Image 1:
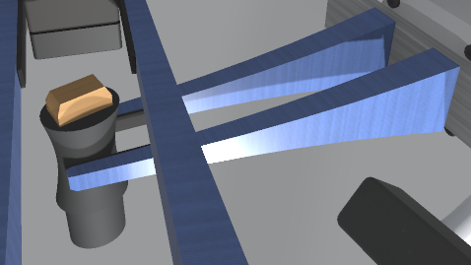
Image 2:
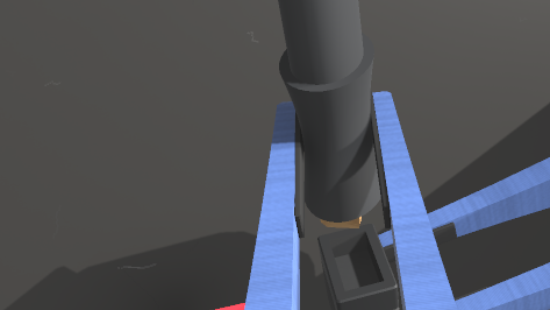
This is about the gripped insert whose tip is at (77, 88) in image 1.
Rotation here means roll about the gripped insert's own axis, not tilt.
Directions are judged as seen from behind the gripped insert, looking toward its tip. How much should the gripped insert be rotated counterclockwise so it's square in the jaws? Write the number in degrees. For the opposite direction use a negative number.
12.7
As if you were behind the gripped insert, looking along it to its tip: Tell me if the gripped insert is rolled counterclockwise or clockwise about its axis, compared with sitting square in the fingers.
Clockwise
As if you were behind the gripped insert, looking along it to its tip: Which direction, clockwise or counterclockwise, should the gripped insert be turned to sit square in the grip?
Counterclockwise
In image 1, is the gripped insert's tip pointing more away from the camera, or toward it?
Toward
